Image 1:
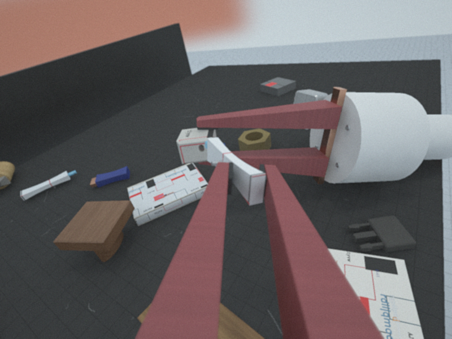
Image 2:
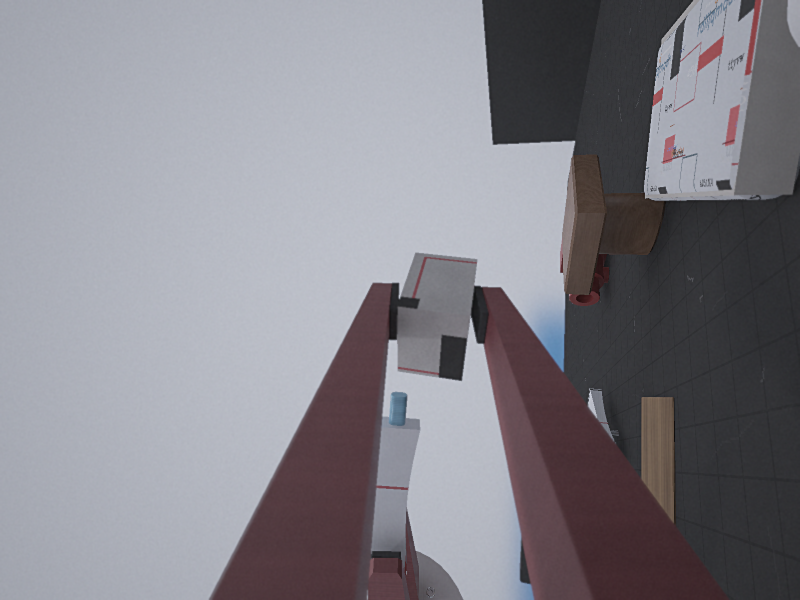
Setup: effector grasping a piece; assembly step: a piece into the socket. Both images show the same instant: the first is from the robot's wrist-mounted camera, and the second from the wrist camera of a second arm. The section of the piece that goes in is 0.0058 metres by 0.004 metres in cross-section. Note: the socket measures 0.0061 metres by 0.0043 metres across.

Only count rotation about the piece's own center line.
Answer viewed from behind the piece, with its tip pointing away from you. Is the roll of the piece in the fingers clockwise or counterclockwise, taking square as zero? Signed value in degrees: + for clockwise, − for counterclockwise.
-1
